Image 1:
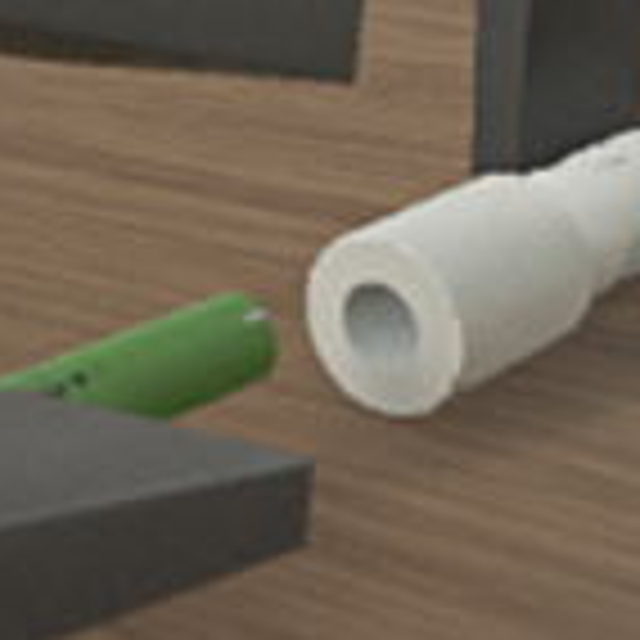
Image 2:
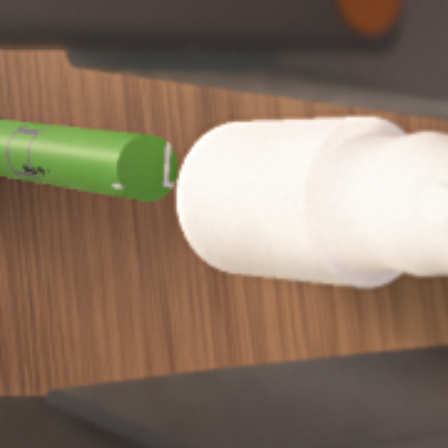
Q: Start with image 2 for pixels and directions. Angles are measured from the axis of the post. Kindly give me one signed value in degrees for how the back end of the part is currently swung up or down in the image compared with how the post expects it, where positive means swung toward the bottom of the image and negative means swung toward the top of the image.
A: -4°
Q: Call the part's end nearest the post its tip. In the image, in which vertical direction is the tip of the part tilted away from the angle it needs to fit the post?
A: Down
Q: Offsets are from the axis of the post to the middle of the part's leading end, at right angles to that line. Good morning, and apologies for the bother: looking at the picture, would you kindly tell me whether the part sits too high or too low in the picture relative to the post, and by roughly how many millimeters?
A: Too low, by 1.9 mm
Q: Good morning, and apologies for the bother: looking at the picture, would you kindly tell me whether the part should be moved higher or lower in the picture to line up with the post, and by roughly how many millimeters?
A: Higher, by 1.9 mm
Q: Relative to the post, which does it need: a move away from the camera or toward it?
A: toward
